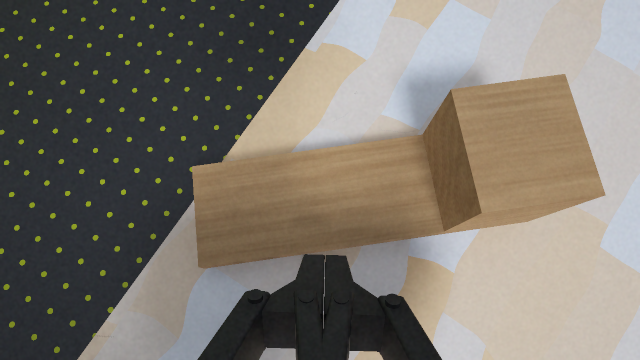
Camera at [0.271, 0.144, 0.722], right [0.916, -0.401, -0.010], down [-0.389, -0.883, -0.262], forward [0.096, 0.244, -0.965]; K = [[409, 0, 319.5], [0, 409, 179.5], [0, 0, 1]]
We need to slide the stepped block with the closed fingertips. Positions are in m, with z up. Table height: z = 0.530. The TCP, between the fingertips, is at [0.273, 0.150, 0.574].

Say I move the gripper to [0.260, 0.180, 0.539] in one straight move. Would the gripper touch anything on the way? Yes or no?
Yes

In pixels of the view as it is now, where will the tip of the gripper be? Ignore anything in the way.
[270, 223]
